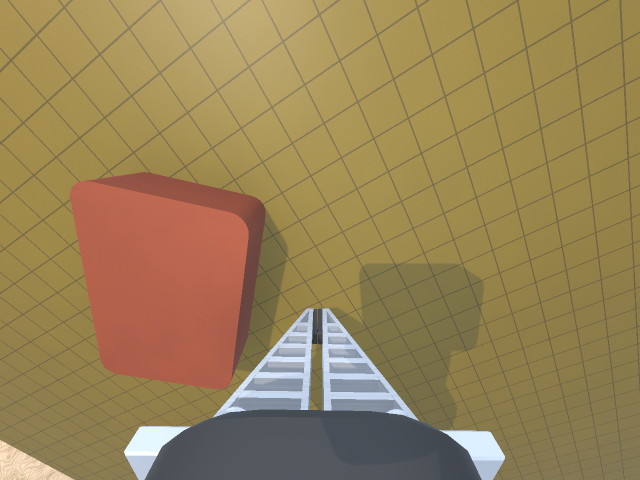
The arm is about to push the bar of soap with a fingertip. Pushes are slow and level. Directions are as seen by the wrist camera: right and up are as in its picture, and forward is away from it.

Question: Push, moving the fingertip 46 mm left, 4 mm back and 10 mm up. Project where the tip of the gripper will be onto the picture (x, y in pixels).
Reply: (218, 295)

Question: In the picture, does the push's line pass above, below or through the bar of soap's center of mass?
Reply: Through it

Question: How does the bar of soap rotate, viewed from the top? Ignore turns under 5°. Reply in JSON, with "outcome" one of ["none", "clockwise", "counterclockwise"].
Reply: {"outcome": "none"}
